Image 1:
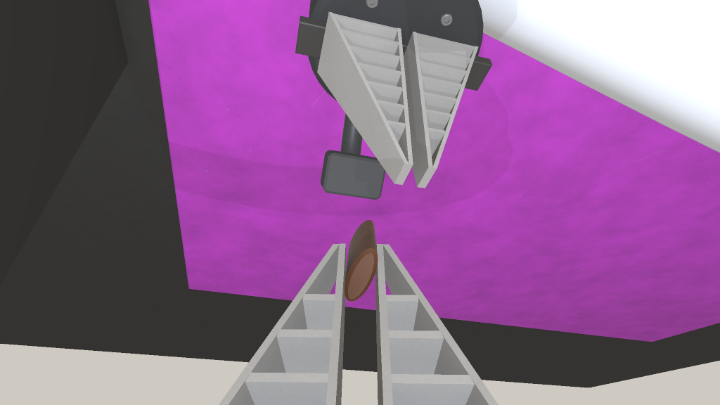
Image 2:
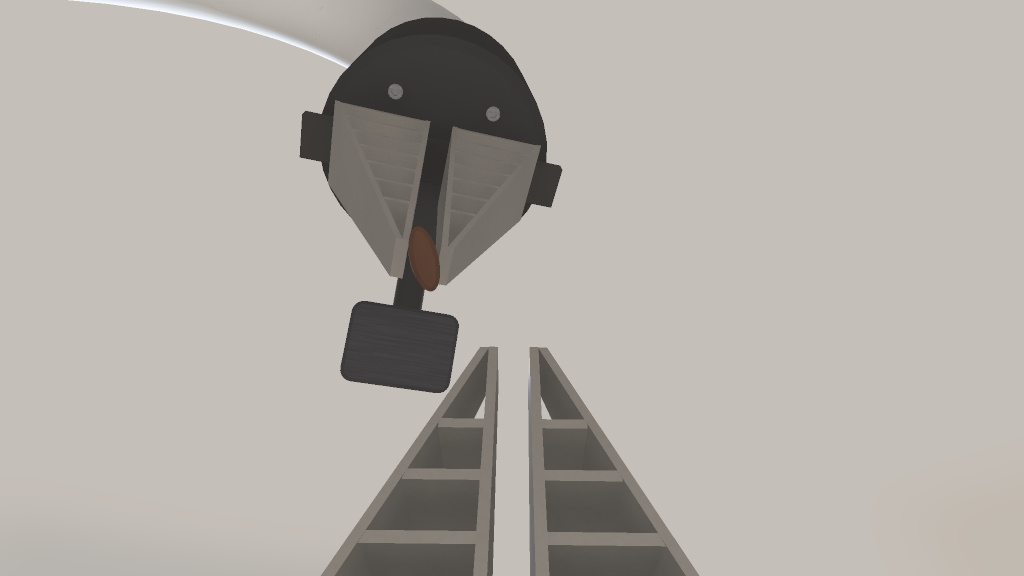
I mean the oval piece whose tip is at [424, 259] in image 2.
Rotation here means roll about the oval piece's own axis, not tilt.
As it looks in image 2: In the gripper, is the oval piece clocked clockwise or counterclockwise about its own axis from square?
counterclockwise
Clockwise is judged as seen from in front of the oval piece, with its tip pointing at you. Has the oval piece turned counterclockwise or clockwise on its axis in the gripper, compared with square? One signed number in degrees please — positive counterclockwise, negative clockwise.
23
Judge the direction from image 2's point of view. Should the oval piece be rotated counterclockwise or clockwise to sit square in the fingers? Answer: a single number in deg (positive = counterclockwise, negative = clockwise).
-23
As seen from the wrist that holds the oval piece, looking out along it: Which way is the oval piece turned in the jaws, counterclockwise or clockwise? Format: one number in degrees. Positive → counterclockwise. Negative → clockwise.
-23
